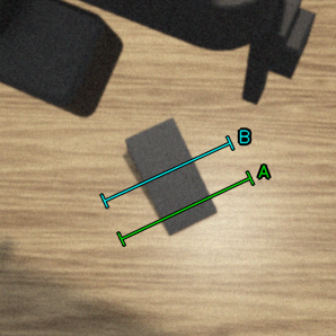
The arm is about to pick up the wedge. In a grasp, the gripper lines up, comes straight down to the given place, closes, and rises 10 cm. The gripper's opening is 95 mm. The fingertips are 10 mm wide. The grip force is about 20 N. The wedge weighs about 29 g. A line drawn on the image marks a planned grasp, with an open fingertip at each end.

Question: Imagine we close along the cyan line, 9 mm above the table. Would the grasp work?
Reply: Yes.
